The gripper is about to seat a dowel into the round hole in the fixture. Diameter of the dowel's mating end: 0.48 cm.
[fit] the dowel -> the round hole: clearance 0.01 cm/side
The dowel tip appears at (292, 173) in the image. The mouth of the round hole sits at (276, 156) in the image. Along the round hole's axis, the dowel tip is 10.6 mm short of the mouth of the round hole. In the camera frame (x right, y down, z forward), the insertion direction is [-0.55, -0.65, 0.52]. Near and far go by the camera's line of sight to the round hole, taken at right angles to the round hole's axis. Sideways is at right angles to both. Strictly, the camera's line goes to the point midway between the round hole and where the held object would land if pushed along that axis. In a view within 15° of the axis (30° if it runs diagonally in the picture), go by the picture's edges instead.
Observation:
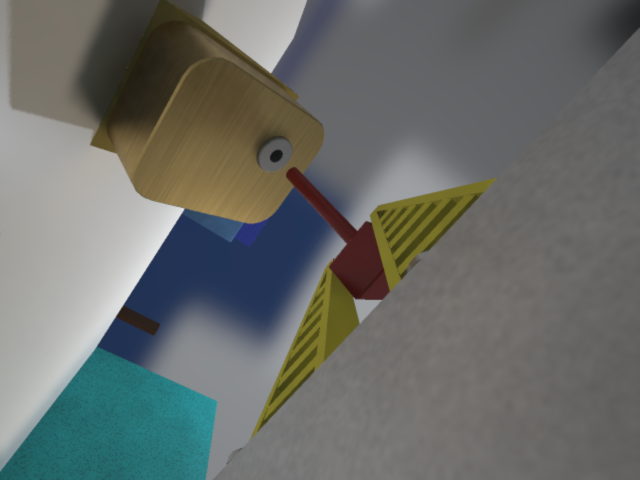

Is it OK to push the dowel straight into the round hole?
Yes. It's lined up and straight, so push it straight in.
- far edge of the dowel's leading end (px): (295, 176)
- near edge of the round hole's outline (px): (272, 152)
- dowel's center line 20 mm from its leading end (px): (325, 209)
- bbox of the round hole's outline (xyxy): [269, 149, 282, 162]
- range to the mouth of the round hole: 13.2 cm
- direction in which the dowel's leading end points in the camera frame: [-0.56, -0.65, 0.52]
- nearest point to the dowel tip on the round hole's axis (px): (292, 173)
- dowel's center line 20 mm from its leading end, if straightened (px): (325, 209)
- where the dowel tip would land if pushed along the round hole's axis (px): (276, 156)
